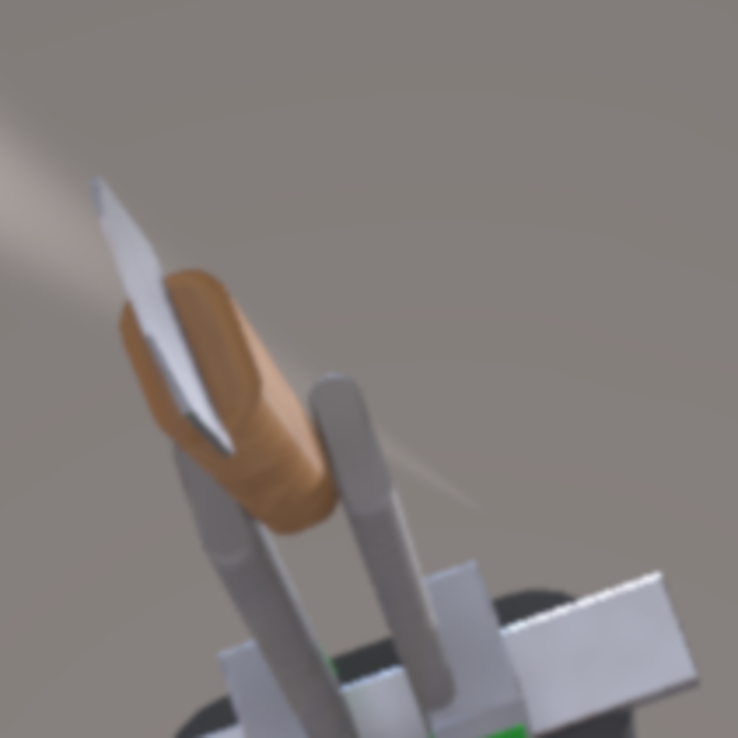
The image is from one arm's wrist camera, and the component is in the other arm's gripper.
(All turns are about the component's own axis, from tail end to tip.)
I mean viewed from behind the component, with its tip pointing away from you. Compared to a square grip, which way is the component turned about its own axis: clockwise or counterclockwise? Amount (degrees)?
Clockwise, 2°
